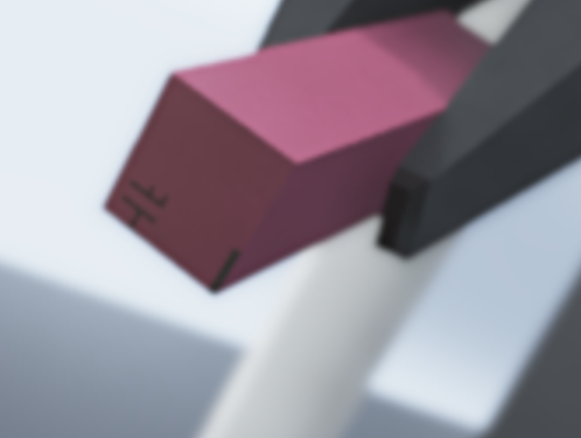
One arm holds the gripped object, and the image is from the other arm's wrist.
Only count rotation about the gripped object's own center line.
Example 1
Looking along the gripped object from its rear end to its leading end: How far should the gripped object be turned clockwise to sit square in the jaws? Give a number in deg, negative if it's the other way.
11
